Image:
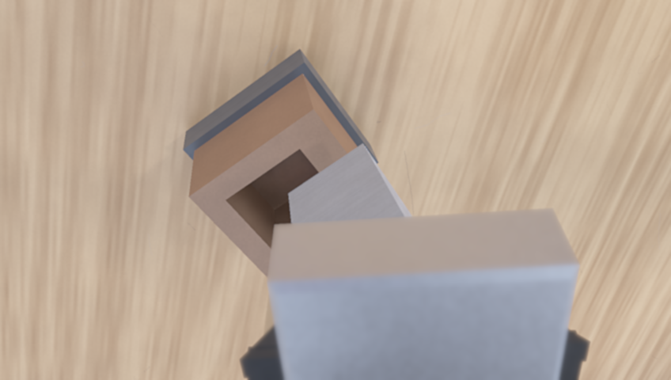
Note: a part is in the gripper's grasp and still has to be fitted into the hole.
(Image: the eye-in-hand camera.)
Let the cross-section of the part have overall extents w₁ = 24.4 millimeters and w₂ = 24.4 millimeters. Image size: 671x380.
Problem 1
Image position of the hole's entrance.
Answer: [289, 206]

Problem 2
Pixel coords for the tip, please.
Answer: [349, 202]

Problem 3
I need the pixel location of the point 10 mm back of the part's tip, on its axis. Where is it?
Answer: [354, 216]

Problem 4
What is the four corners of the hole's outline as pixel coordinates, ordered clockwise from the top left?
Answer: [225, 200], [299, 148], [351, 211], [280, 258]

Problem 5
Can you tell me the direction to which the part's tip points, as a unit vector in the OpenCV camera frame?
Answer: [-0.10, -0.32, 0.94]

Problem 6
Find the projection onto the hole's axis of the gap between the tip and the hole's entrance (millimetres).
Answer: 19.9 mm

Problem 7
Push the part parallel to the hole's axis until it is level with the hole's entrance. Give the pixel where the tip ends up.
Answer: [339, 170]

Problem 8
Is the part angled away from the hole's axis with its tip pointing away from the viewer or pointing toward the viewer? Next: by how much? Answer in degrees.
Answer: away, 10 deg

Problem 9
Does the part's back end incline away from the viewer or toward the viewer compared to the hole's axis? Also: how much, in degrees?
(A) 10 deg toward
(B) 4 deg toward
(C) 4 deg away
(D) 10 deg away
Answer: A

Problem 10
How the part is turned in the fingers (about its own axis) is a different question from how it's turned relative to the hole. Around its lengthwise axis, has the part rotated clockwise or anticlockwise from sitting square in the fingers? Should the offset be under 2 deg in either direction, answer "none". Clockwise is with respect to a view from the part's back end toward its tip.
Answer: anticlockwise

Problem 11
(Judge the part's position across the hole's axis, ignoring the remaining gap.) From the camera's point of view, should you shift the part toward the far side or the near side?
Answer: The far side

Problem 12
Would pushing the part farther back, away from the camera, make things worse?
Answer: No
